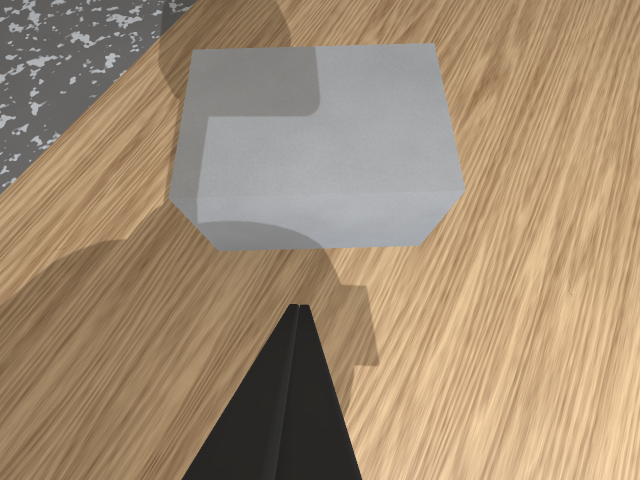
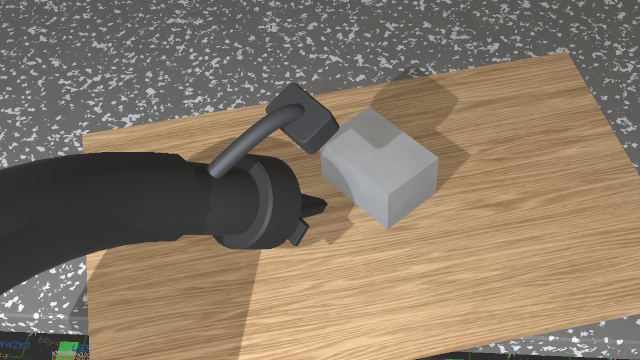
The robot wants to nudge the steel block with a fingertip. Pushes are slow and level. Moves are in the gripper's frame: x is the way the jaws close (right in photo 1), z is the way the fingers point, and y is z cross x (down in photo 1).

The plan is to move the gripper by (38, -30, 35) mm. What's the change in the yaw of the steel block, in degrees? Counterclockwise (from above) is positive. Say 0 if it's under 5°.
17
